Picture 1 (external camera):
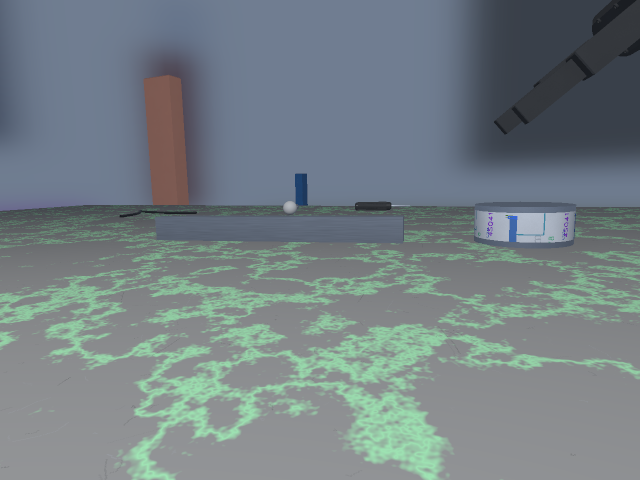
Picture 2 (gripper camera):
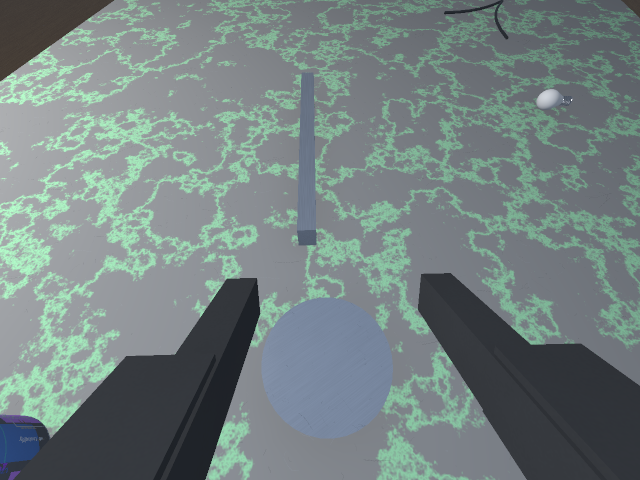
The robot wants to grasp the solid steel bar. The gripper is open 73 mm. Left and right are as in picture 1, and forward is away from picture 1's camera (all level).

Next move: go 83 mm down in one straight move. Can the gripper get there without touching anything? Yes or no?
No
